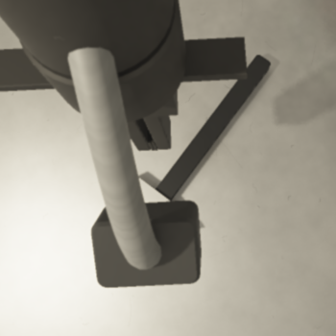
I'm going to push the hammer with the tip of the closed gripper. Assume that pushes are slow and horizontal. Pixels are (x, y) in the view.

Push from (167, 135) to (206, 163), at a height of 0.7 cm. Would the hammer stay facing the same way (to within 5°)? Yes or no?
No
